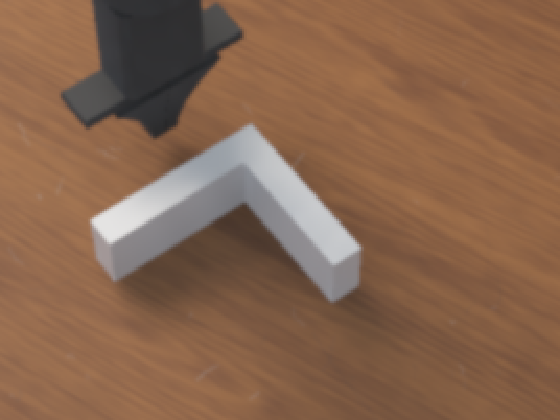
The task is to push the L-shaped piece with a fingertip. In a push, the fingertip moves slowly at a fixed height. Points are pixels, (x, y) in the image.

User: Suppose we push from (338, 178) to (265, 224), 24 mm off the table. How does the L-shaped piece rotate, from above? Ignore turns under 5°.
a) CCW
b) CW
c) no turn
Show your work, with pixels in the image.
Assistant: In the image, it goes mostly left.
The center of mass is at (234, 211). Projected to the push's height, it's at (234, 203).
The push's line passes below the center of mass.
Pushing left, below the center of mass, turns it clockwise.
Answer: b
